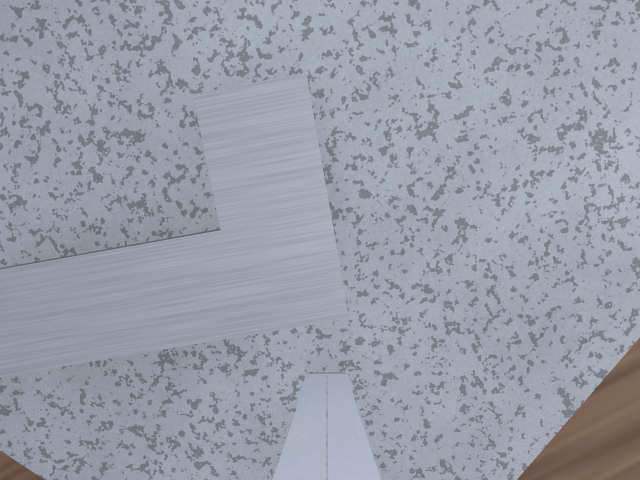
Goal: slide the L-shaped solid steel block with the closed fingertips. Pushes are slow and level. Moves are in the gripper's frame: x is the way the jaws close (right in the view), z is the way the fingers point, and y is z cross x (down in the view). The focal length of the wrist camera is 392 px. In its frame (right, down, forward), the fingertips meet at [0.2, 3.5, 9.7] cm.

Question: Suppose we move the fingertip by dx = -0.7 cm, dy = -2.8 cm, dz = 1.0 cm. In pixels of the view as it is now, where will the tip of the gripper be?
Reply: [298, 261]

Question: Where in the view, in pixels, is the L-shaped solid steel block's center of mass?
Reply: [192, 257]

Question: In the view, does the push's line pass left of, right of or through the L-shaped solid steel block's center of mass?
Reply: Right of it

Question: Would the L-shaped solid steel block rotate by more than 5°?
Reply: Yes.
